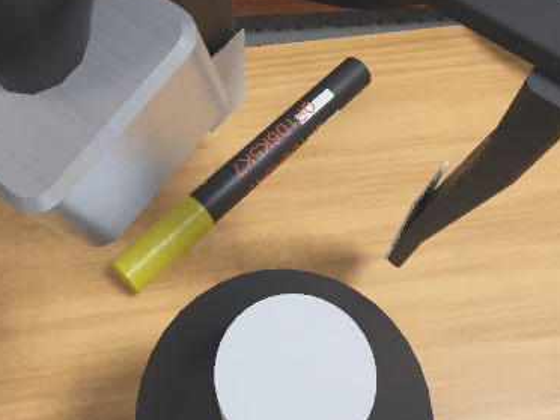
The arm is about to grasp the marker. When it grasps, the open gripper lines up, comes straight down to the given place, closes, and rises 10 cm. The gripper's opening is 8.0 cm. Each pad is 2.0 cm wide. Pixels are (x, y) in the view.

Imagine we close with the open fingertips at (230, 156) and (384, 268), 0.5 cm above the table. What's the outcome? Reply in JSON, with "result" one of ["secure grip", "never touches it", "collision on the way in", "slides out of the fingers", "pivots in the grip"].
{"result": "secure grip"}
